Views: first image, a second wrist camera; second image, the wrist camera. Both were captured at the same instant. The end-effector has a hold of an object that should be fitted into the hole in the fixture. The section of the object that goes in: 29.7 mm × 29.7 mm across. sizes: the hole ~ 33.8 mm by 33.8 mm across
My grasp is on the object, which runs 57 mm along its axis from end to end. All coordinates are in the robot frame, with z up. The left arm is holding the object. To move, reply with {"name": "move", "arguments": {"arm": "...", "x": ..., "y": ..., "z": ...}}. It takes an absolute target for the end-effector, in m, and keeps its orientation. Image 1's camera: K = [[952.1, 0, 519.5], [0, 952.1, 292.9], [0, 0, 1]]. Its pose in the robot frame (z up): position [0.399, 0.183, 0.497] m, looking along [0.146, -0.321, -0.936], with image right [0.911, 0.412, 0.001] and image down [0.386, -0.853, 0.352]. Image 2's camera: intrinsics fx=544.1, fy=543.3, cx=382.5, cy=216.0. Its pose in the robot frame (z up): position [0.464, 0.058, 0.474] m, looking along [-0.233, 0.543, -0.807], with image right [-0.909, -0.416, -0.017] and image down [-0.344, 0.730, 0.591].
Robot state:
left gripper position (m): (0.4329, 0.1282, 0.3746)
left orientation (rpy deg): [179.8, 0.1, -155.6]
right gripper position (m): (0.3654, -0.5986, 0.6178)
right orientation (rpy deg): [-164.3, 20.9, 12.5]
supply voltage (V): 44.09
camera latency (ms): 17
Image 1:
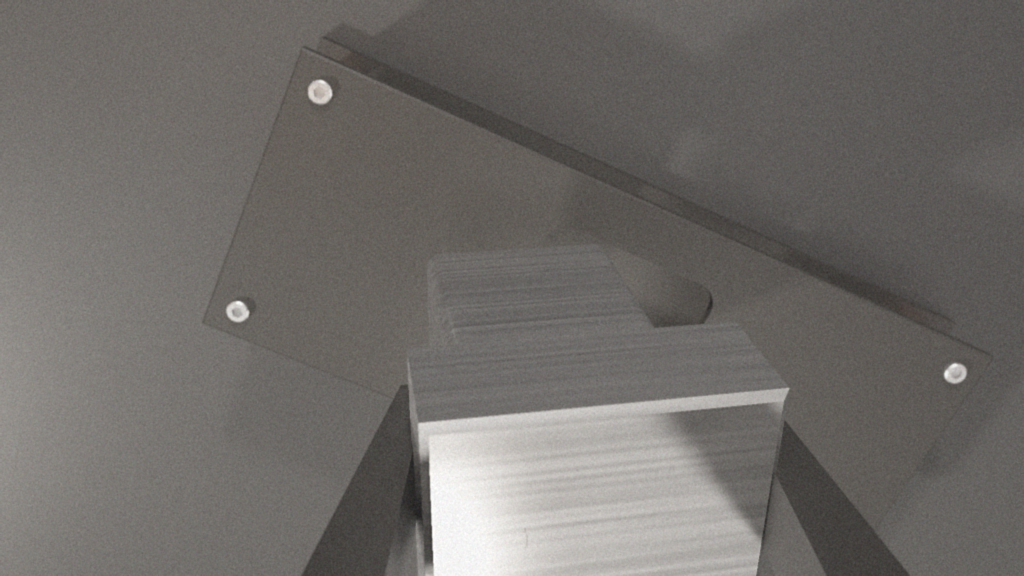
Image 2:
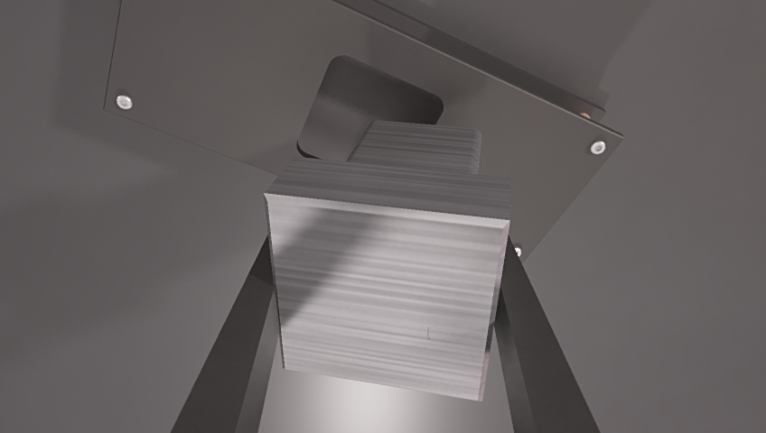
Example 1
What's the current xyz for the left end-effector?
(0.4329, 0.1282, 0.3746)
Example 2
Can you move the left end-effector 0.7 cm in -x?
{"name": "move", "arguments": {"arm": "left", "x": 0.4259, "y": 0.1282, "z": 0.3746}}
